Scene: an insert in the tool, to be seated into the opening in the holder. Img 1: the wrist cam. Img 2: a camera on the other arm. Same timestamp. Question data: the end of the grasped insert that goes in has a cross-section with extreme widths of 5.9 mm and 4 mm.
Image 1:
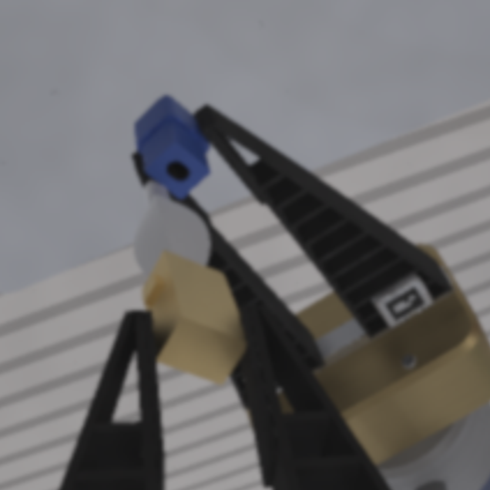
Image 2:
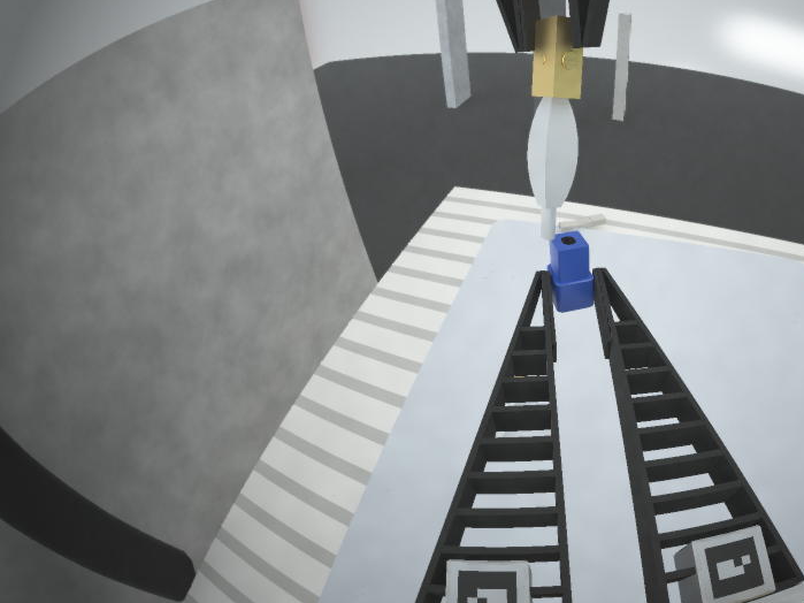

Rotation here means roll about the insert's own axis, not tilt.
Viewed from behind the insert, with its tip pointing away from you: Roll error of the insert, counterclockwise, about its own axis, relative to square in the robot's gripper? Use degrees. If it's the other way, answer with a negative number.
-28

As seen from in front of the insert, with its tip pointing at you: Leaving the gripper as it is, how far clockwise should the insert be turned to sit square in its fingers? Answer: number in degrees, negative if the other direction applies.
28

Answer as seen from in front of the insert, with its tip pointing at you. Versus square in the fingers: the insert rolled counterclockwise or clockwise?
counterclockwise

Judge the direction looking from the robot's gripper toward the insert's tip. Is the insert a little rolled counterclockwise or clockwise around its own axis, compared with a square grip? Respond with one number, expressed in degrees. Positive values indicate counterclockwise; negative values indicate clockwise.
-28

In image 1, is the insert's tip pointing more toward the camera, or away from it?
away
